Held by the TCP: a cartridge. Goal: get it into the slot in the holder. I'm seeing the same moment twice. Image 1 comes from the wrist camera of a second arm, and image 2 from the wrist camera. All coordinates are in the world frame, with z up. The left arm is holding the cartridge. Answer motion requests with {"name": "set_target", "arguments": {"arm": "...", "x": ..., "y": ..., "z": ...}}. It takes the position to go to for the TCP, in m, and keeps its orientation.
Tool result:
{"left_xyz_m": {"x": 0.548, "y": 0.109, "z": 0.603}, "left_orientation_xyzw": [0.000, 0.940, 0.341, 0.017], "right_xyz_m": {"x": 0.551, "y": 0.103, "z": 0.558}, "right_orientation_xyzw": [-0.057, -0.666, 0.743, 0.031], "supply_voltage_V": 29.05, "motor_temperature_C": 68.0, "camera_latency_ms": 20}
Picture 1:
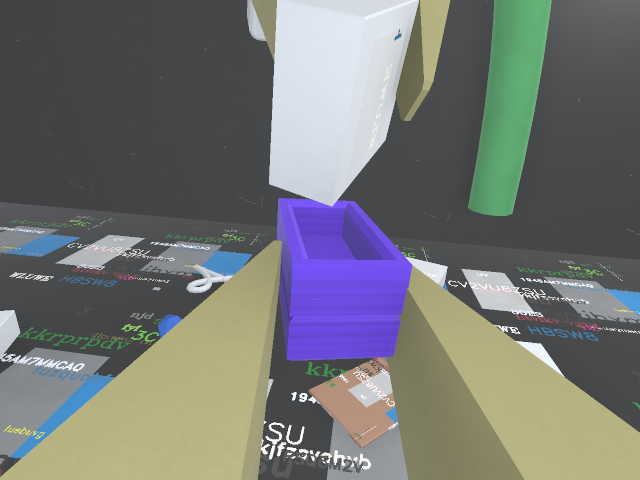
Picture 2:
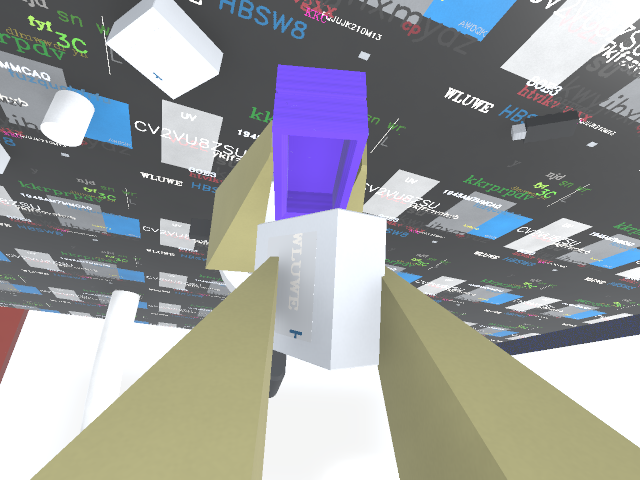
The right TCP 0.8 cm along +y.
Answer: {"name": "set_target", "arguments": {"arm": "right", "x": 0.551, "y": 0.111, "z": 0.558}}
